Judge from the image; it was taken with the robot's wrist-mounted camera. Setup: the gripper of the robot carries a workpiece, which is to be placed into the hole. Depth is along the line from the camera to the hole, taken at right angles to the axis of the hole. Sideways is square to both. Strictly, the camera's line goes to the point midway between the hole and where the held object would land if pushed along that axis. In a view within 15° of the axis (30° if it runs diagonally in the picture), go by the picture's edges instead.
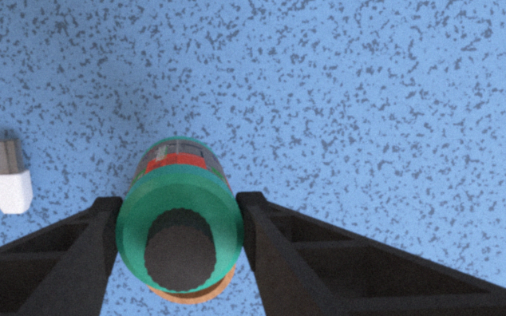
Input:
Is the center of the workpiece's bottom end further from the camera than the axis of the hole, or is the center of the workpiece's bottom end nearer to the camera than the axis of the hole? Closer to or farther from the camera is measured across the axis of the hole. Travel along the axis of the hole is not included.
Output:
Nearer
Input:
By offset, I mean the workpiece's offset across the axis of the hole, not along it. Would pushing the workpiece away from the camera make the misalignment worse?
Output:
No
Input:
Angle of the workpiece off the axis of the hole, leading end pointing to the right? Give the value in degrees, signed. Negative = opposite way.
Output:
-8
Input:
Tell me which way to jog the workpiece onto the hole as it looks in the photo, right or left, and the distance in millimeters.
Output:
Right, 14.1 millimeters
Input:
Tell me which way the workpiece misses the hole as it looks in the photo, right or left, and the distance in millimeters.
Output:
Left, 14.1 millimeters
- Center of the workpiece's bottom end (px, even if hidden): (179,178)
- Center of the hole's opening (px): (184,259)
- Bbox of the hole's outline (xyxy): [141, 217, 228, 298]
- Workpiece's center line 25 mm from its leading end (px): (179,198)
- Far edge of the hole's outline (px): (168,294)
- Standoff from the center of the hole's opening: 8.6 mm
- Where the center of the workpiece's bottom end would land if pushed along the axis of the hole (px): (182,172)
